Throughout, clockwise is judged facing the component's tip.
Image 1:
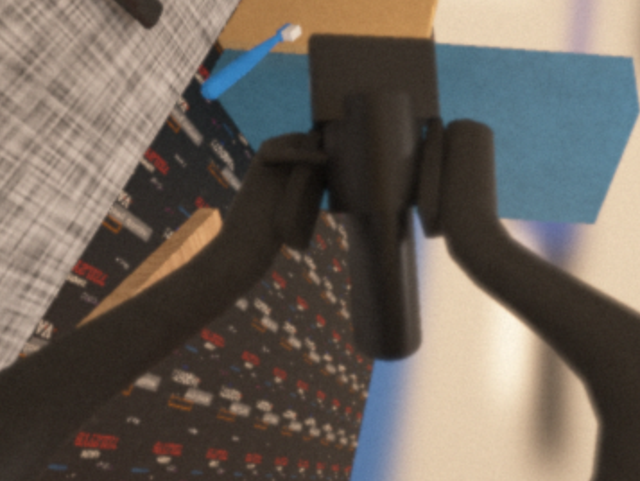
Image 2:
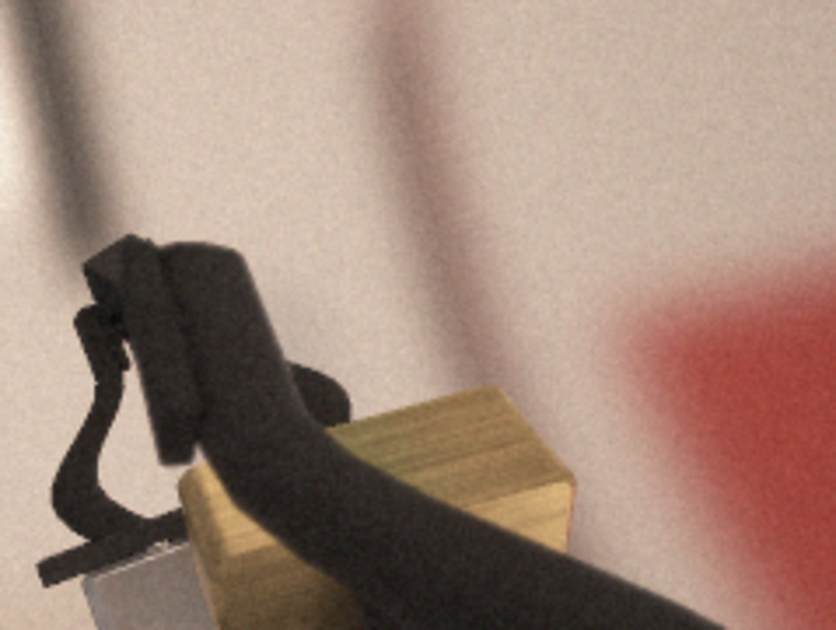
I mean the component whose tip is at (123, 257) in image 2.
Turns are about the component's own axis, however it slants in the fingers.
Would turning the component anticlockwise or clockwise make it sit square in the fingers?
clockwise
